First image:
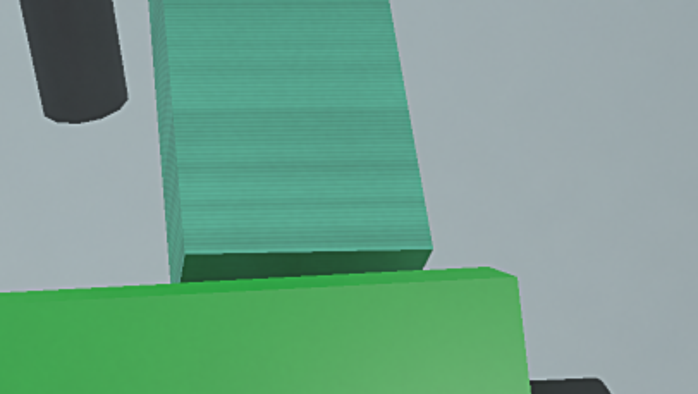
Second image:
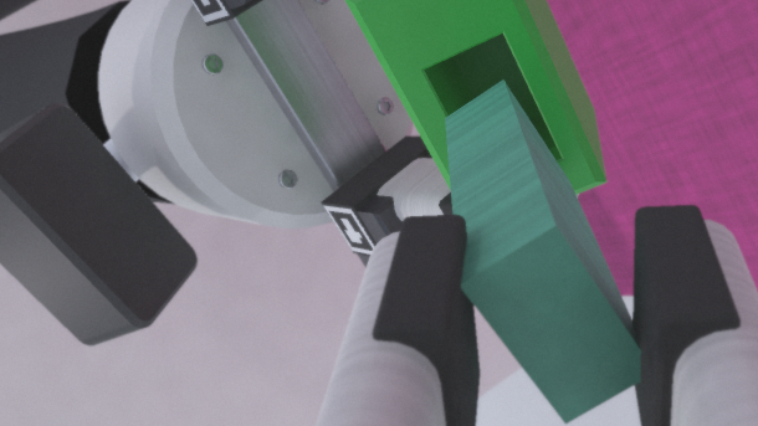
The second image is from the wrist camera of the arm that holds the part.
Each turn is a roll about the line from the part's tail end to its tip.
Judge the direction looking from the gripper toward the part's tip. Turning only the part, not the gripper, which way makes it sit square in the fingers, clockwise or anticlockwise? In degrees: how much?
29.3° clockwise

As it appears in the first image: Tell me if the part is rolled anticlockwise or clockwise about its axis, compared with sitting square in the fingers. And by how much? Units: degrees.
29.3° clockwise
